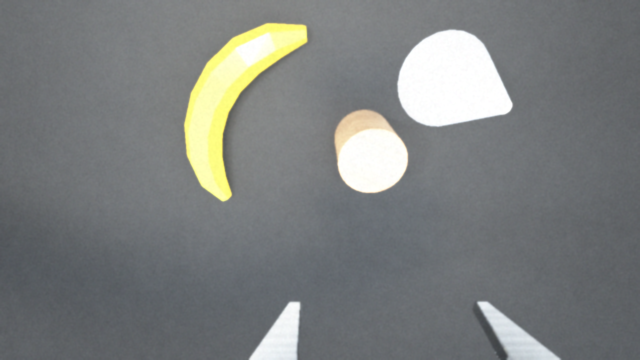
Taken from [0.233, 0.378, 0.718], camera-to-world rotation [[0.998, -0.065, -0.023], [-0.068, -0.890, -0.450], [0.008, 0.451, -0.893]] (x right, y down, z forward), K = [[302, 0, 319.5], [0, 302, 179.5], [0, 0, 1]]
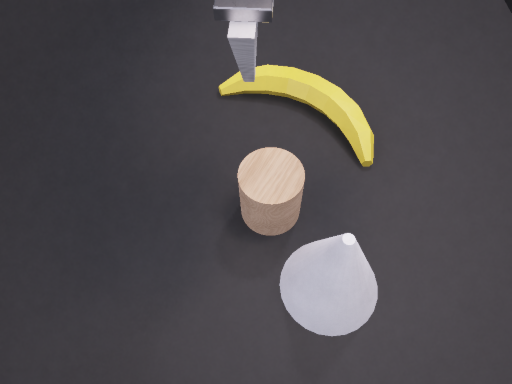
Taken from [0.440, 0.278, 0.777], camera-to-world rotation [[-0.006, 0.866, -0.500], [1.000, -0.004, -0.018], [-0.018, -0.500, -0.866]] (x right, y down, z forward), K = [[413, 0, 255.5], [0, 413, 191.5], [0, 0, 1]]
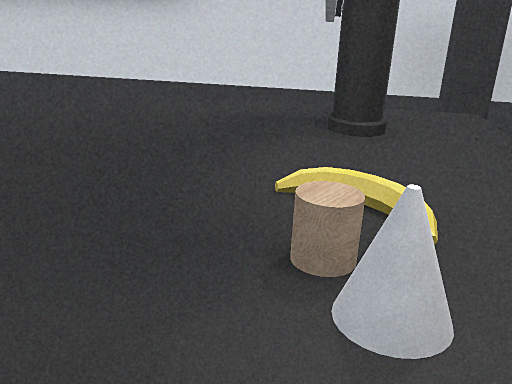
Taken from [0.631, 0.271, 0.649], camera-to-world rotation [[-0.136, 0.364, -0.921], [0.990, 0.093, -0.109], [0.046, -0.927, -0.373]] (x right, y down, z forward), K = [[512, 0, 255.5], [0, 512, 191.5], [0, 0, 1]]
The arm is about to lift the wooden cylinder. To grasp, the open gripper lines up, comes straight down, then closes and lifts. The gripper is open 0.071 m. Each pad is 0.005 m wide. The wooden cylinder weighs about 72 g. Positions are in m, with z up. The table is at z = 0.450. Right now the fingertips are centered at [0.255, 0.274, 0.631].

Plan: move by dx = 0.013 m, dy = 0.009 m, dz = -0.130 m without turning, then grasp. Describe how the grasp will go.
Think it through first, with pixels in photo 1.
Open fingertips: [324, 159] and [415, 159]
Their height above the table: 0.050 m
Way in: clear.
The fingers overlap it by 0.007 m from their tips.
Width at the pads: 0.051 m
Once gripped, the pads press on it head-on.
Weight: about 72 g
Center of mass: [367, 148], 0.001 m horizontally from the middle of where it's gripped
The pads can hold that.
Answer: It's held firmly, and lifts cleanly.
